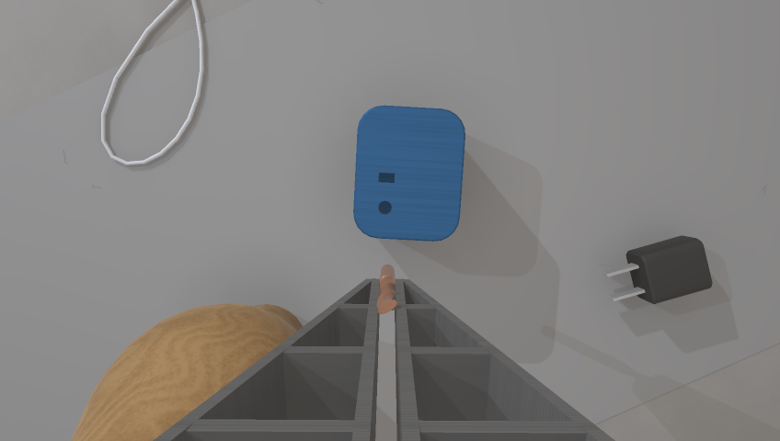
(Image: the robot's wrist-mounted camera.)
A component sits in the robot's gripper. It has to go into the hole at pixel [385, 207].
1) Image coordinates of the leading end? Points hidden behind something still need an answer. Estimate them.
(387, 270)

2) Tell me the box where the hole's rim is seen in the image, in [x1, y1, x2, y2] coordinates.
[378, 200, 391, 214]

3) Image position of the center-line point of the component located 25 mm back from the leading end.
(387, 281)

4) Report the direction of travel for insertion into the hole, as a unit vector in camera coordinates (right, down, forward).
[0.00, -0.09, 1.00]

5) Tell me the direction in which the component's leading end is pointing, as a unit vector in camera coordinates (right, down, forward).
[0.00, -0.02, 1.00]

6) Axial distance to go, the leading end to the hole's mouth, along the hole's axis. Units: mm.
Unclear when looking along the axis: about 11 to 32 mm. A side view would help.

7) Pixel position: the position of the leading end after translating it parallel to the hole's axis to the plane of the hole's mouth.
(387, 257)

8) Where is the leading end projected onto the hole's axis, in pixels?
(384, 212)

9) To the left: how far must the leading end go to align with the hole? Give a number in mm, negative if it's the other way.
+1

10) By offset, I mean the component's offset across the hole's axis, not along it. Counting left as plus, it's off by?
-1 mm

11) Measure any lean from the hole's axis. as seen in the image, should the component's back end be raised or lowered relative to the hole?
it should be lowered.

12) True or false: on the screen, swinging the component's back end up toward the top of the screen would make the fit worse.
True

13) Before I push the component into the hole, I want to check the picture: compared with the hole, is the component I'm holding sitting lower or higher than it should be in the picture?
lower

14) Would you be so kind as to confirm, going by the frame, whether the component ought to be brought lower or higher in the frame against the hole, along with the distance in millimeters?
Higher, 22 mm
